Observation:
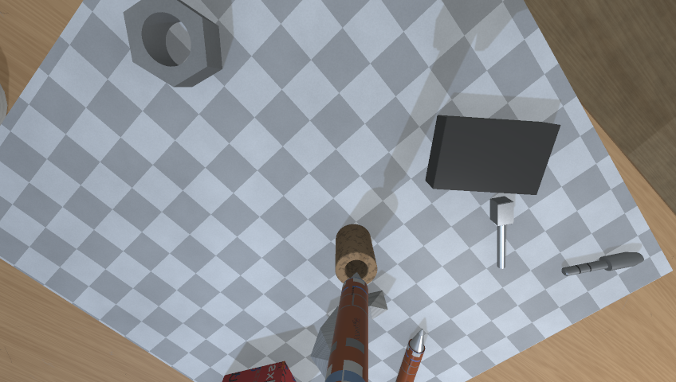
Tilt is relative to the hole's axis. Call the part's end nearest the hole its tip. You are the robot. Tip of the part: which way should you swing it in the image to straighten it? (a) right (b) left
b
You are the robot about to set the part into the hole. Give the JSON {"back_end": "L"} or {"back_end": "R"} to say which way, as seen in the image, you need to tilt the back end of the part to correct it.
{"back_end": "R"}
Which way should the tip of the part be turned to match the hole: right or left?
Left
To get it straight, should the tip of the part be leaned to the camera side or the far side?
Lean it 11.8° to the camera side.
